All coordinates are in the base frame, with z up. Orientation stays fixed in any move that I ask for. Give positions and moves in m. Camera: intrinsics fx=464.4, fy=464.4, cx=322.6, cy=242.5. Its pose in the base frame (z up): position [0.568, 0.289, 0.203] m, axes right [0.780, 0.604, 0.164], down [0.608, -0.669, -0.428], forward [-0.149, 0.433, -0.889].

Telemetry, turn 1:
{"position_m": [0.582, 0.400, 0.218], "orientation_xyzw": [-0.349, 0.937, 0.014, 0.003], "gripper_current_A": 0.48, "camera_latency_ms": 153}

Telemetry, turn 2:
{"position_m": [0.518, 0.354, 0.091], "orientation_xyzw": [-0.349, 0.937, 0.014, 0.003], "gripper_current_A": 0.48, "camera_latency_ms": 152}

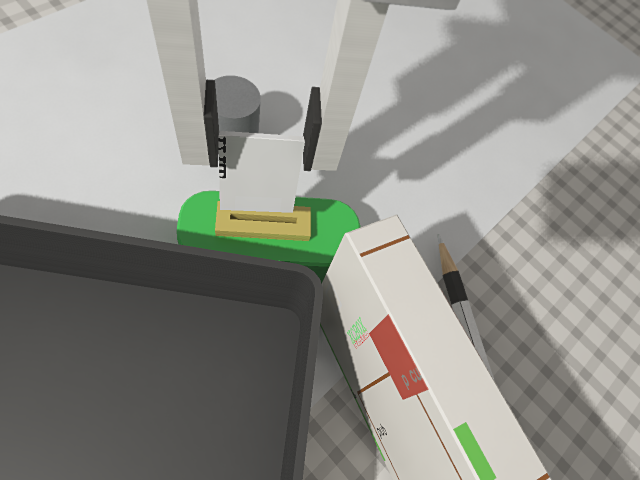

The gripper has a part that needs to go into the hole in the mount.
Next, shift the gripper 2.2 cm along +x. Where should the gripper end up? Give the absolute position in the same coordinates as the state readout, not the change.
[0.540, 0.354, 0.091]
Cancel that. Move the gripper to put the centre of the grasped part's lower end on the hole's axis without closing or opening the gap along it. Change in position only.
[0.000, 0.005, 0.000]
